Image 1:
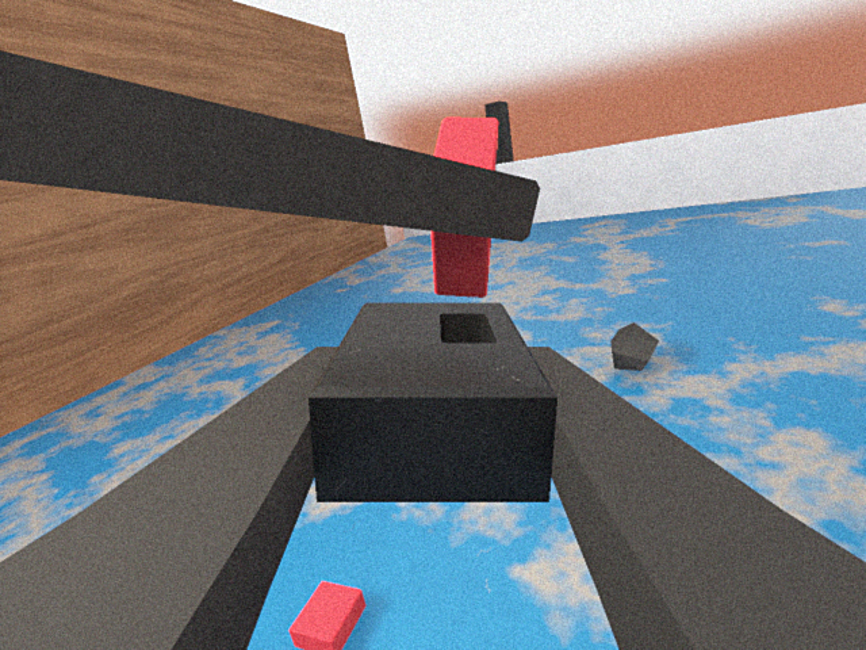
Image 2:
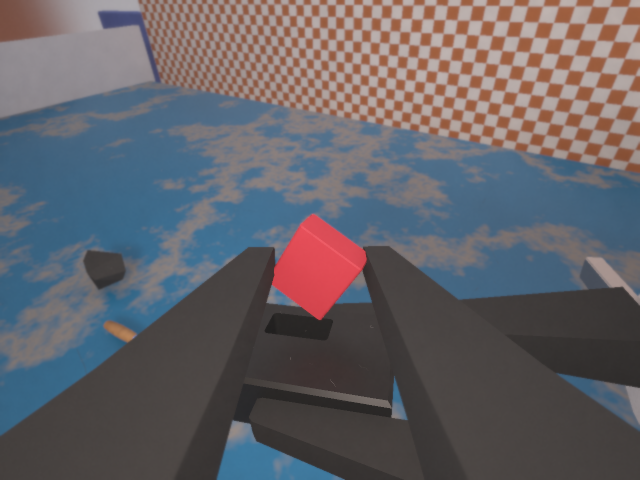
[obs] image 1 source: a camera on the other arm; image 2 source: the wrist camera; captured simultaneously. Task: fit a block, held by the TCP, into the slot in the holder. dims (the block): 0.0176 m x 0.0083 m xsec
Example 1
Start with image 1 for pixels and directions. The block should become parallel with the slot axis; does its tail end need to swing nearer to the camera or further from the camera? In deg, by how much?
Further, 33 degrees

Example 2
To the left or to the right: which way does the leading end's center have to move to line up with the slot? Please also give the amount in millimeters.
0 mm
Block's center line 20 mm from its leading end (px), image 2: (336, 240)
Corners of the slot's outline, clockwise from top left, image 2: (274, 312), (333, 319), (327, 341), (263, 332)
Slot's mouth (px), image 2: (299, 325)

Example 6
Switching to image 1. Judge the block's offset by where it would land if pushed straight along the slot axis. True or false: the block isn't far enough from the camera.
True
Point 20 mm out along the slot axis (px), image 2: (293, 265)

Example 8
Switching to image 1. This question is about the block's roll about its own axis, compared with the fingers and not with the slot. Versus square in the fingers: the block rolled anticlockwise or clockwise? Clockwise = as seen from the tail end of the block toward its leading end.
Clockwise
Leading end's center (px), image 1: (465, 260)
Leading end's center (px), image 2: (299, 292)

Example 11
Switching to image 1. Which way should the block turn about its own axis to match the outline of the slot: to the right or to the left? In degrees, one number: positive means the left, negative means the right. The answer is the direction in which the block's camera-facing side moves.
-8

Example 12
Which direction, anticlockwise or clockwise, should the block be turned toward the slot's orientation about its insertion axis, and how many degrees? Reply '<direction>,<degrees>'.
anticlockwise,8
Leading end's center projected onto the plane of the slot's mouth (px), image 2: (302, 327)
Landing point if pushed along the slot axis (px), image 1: (463, 328)
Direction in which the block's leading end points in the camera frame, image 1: [0.05, 0.66, 0.75]
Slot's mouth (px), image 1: (465, 326)
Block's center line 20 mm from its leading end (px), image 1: (465, 148)

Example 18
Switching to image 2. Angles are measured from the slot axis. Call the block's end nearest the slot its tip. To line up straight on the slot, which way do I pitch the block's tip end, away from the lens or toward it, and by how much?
Toward the lens, 15°

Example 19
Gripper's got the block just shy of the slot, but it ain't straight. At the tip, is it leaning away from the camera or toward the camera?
Away

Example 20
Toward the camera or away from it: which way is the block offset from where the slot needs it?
Toward
